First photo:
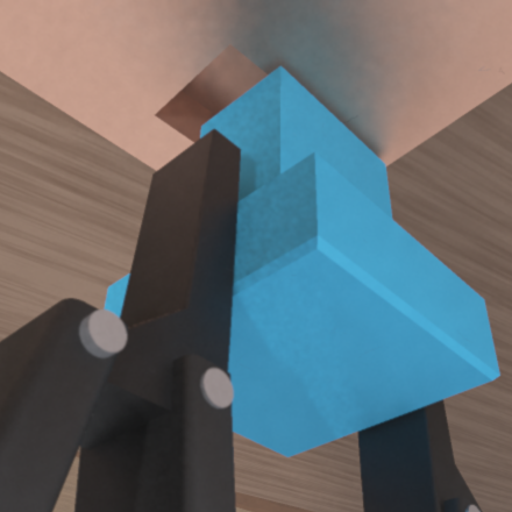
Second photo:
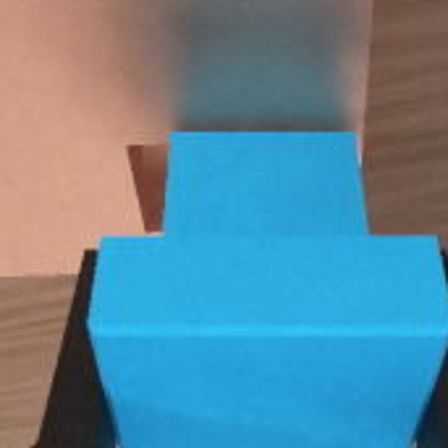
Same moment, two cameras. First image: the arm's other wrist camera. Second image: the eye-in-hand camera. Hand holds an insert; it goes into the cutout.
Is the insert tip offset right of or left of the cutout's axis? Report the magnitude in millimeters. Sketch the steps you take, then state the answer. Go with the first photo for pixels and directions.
Tip at (295, 141), cutout at (256, 130)
Gap along the axis ≈ 0.1 mm
Pushed straight in, it lands at (295, 141)
Its miss has a component of 39.3 px right
Scale that way ≈ 4.98 px/mm
Offset = 39.3 / 4.98 = 7.9 mm
Answer: right, 7.9 mm
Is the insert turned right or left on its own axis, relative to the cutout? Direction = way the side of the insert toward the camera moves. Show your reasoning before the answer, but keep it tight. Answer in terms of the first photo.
Across its tip, its midline runs from (262, 164) to (331, 117)
Matched to the cutout, that would run from (264, 165) to (329, 115)
So it's rolled about 3° right
Answer: right
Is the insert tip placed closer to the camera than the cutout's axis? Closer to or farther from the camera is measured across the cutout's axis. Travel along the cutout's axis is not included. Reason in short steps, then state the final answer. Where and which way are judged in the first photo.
The first photo: tip at (295, 141), cutout at (256, 130)
The second photo: tip at (261, 172), cutout at (223, 187)
Let g be the gap along the axis, d the offset away from the first photo's camera, and s the offset to the right in the first photo
s ≈ 7.9 mm
In the first photo it looks 1.8 mm out along the axis: 0.65 g + 0.76 d - 0.03 s = 1.8
In the second photo it looks 7.1 mm across the axis (right is positive): 0.76 d + 0.65 s = 7.1
Solving: g = 0.1 mm, d = 2.6 mm
Answer: no
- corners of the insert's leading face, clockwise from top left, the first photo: (210, 122), (280, 69), (377, 159), (308, 201)
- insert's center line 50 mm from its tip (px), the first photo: (299, 352)
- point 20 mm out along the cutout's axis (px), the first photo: (254, 203)
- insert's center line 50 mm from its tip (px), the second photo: (266, 401)
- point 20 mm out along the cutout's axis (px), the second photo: (221, 266)
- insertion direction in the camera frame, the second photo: [0.00, -0.79, 0.61]
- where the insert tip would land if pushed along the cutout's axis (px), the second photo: (261, 171)
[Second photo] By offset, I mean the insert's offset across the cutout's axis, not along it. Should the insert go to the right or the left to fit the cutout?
It should go to the left.
